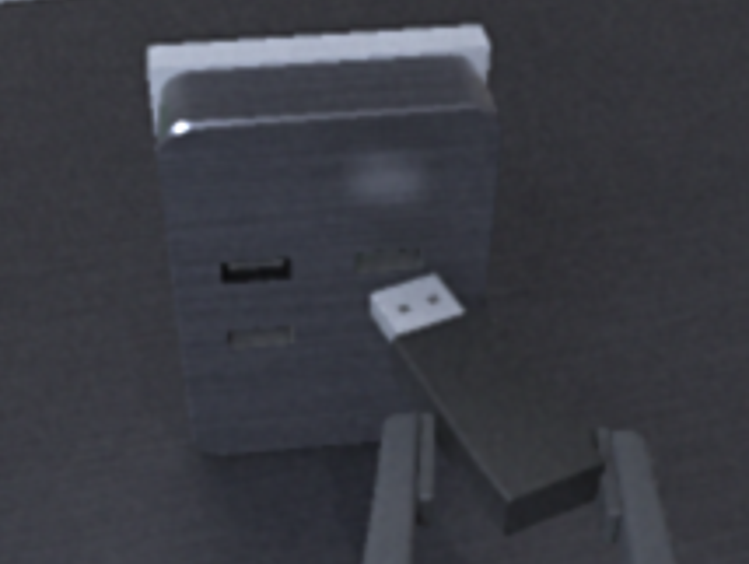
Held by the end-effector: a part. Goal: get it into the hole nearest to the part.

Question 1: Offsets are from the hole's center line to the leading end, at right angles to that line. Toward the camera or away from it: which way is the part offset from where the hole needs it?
Toward

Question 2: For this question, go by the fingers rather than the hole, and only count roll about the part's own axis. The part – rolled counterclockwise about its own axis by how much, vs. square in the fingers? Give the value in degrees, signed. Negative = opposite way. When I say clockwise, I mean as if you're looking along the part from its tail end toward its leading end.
+1

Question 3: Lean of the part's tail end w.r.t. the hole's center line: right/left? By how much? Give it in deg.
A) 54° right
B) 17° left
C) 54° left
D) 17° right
D

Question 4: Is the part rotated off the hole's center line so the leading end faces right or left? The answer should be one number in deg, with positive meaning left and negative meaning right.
+17
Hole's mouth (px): x=389, y=260
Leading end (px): x=402, y=293
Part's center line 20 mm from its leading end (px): x=461, y=372
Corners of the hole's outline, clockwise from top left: x=355, y=253, x=423, y=247, x=422, y=267, x=355, y=273
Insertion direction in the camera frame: [-0.10, -0.58, 0.81]
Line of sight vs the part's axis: 49°
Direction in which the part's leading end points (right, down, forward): [-0.40, -0.52, 0.75]
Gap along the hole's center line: 0.012 m
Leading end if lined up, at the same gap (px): x=400, y=306
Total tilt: 17°
